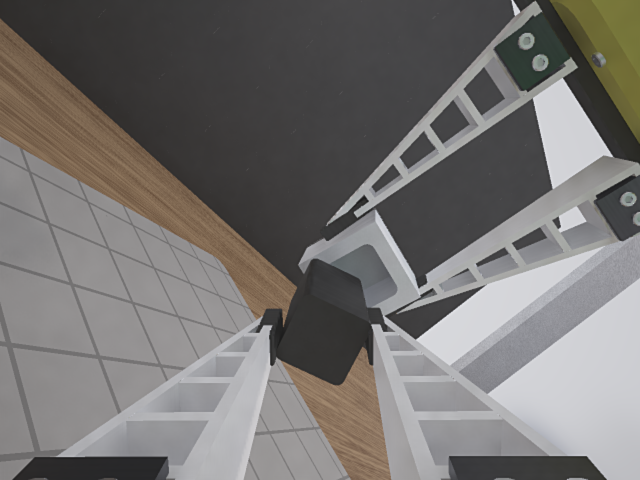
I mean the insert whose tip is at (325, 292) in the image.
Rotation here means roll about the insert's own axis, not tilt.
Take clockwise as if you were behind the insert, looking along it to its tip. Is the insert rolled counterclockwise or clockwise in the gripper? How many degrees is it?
Clockwise, 27°
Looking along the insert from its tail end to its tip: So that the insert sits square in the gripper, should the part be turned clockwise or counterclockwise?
Counterclockwise
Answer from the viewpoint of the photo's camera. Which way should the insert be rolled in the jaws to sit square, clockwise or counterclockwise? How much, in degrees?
Counterclockwise, 27°
